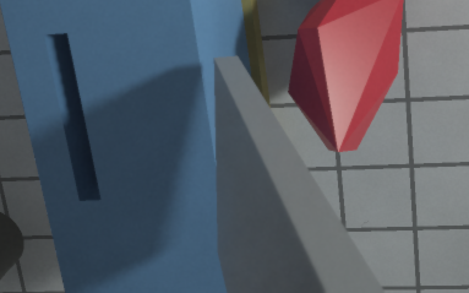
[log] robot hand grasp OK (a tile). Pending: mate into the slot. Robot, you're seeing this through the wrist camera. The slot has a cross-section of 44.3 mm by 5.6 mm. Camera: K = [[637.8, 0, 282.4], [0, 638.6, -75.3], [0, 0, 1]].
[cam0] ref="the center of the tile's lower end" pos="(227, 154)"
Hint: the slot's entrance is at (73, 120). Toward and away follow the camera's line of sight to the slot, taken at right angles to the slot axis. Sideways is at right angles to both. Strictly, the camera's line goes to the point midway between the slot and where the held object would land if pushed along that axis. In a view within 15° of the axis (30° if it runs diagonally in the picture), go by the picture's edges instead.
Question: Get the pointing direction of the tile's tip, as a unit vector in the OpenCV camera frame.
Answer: [-0.23, -0.06, 0.97]

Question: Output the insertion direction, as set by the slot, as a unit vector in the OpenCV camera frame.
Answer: [0.08, -0.24, 0.97]

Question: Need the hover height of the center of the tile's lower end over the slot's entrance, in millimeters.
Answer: 9.2 mm

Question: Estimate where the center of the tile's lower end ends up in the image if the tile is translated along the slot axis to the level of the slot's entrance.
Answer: (233, 131)

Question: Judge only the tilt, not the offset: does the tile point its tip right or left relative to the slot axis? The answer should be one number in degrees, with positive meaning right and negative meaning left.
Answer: -11.3

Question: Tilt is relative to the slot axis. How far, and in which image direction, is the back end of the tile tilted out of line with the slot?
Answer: 11.3° to the right

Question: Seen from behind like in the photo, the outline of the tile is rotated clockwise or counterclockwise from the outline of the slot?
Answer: clockwise

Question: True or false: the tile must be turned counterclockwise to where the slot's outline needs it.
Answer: True

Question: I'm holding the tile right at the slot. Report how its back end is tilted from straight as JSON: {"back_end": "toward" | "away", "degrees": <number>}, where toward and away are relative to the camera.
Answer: {"back_end": "toward", "degrees": 17.4}

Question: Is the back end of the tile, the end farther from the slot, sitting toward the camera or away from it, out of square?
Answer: Toward the camera

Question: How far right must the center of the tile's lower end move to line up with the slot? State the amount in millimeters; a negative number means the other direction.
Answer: -35.0

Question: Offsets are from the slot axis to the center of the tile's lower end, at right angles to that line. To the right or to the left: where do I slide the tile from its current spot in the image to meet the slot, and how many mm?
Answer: To the left, 35.0 mm
